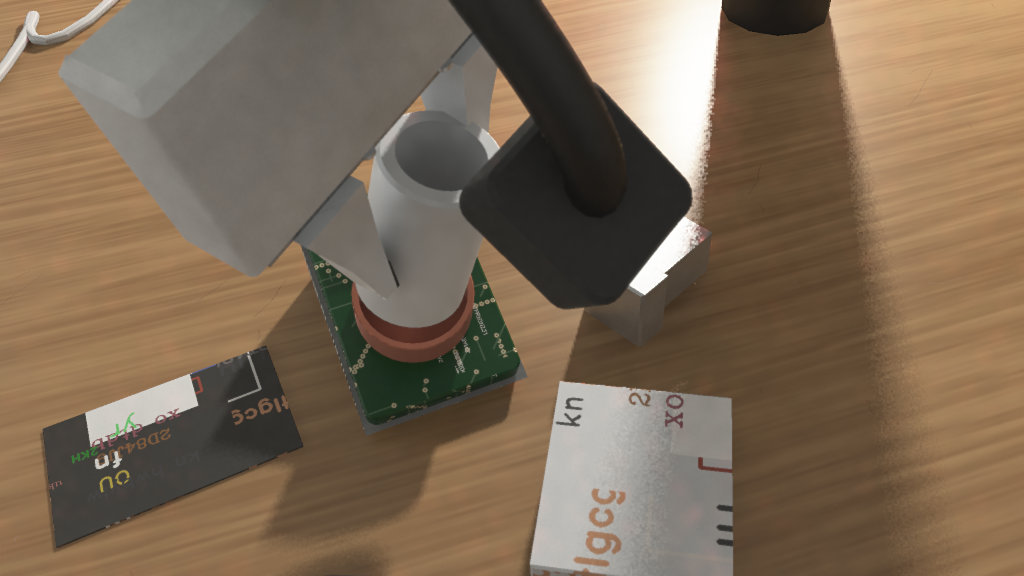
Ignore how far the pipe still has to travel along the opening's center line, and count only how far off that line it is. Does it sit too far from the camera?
No.

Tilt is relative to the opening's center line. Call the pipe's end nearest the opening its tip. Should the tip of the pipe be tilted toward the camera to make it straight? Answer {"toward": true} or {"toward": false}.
{"toward": false}

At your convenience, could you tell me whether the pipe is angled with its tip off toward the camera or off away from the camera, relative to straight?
Toward

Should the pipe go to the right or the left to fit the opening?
It should go to the right.

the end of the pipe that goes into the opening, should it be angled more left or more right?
right
